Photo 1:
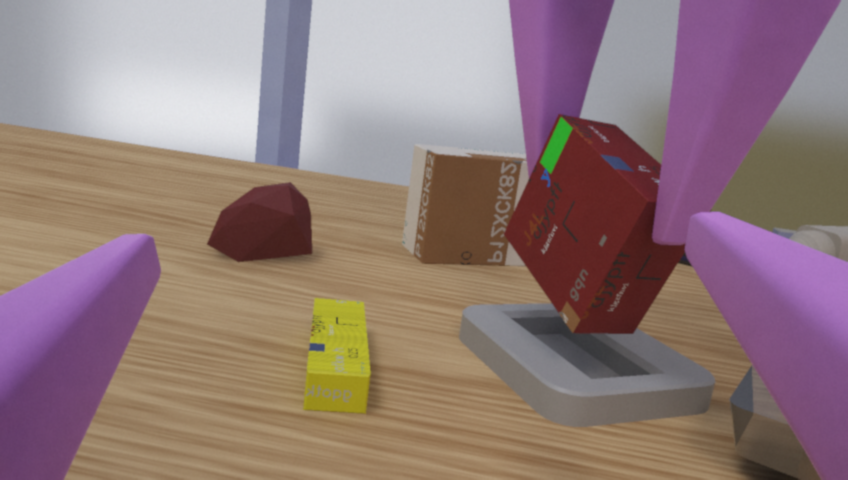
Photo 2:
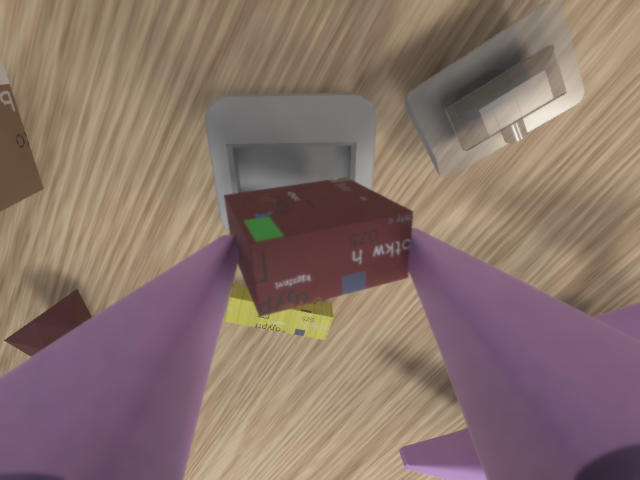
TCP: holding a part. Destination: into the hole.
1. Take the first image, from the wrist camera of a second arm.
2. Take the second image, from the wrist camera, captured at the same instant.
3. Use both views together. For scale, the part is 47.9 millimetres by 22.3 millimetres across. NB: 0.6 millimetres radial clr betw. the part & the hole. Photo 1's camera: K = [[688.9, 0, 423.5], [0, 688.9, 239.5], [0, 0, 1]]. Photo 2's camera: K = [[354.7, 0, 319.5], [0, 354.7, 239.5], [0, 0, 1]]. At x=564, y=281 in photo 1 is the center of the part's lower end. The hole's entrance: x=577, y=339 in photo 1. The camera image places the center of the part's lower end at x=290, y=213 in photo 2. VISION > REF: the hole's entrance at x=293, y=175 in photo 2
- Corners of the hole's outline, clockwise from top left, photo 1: x=508, y=312, x=564, y=311, x=656, y=370, x=592, y=375
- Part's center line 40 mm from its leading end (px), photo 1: x=622, y=172
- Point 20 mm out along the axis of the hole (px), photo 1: x=588, y=281
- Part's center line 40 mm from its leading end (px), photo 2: x=332, y=255
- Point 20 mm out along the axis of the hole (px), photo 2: x=291, y=192
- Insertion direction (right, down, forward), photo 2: [-0.03, -0.47, 0.88]
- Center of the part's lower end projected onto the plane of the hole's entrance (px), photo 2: x=292, y=195
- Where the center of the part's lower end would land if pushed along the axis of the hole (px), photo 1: x=553, y=340
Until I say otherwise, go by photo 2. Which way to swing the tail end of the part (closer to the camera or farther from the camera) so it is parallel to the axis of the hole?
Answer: Farther
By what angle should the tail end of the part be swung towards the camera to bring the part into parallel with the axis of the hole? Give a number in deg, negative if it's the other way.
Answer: -7
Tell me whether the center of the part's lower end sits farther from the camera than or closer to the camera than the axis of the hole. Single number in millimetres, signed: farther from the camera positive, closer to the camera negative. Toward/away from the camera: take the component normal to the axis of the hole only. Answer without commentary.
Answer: 8.8
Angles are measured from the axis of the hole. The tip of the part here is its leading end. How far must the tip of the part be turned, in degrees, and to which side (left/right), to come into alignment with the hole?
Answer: 19 degrees, right
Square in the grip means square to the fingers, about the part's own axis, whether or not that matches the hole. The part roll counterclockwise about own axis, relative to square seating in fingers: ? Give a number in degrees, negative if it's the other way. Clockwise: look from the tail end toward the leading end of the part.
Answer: 1
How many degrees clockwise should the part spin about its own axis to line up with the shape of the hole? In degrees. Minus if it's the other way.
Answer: 1
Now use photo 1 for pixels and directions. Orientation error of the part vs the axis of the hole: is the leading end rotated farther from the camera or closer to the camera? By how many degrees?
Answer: Farther, 14°
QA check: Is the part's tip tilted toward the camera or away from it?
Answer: The tip is tilted 14° away from the camera.
